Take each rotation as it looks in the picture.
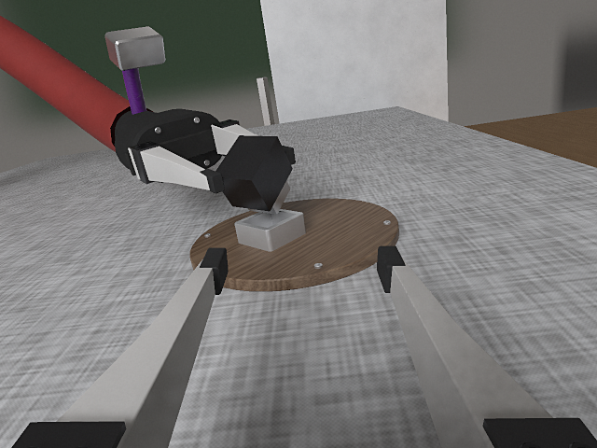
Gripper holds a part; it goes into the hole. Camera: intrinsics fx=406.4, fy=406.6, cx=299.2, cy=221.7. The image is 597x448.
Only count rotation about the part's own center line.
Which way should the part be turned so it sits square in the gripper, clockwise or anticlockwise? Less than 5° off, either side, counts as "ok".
Clockwise

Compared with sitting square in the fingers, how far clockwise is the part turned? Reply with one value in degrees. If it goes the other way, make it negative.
-24
